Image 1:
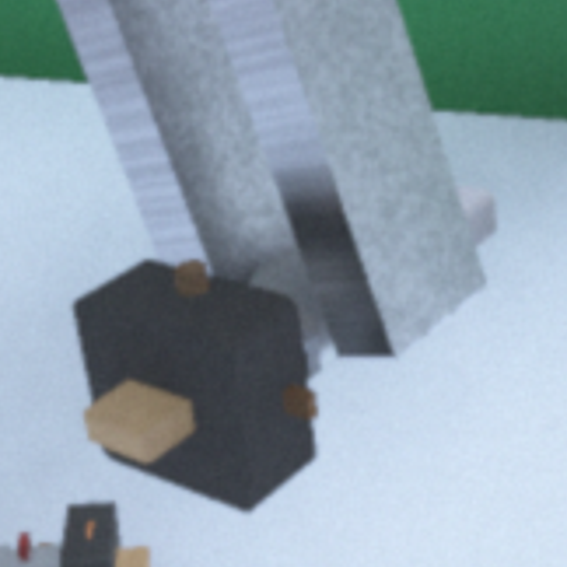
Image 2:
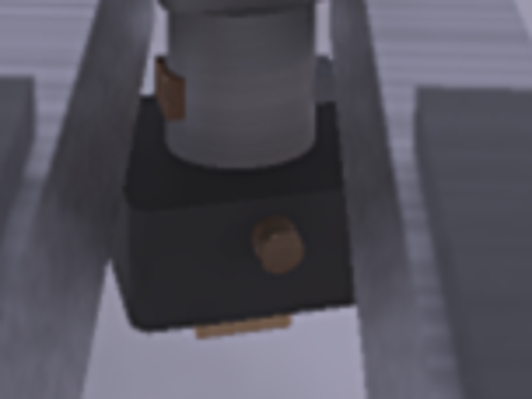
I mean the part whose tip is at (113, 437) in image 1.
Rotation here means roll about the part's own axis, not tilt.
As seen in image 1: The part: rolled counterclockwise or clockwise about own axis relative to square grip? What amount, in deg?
Clockwise, 15.5 deg

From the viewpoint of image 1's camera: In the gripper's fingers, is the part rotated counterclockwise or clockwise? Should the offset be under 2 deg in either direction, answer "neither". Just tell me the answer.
Clockwise

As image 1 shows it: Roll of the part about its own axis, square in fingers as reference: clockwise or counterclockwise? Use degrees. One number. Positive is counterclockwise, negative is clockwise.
-15.5

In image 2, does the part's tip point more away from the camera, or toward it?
Away

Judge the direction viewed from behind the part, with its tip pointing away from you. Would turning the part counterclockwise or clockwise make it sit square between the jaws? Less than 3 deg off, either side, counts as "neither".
Clockwise
